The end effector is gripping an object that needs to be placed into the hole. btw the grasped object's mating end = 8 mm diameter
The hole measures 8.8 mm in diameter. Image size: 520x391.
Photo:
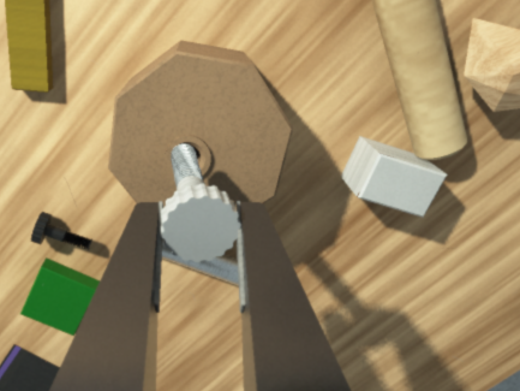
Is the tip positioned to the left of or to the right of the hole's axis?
left

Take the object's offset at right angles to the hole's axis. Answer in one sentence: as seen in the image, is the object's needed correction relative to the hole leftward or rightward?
Its needed correction is rightward.

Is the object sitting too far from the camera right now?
No

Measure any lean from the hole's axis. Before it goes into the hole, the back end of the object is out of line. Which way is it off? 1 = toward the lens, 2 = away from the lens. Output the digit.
2

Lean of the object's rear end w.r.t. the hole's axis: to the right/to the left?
right

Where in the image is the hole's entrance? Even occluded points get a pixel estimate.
(187, 158)

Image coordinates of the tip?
(182, 154)

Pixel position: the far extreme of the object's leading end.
(181, 165)

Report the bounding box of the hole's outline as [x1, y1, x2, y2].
[175, 146, 200, 170]

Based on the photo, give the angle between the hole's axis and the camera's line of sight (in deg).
18°

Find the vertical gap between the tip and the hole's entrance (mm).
11.5 mm

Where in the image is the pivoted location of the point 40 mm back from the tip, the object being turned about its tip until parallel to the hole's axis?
(177, 204)
